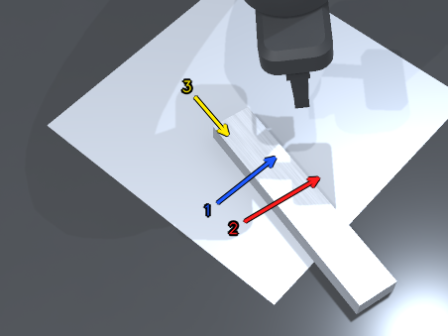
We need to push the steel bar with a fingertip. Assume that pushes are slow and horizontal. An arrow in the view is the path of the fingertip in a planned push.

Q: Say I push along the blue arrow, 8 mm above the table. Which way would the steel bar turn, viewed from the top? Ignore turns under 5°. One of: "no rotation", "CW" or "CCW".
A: CW

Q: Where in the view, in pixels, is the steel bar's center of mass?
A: (299, 204)

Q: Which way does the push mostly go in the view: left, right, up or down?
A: right

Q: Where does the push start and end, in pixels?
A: From (218, 202) to (274, 158)
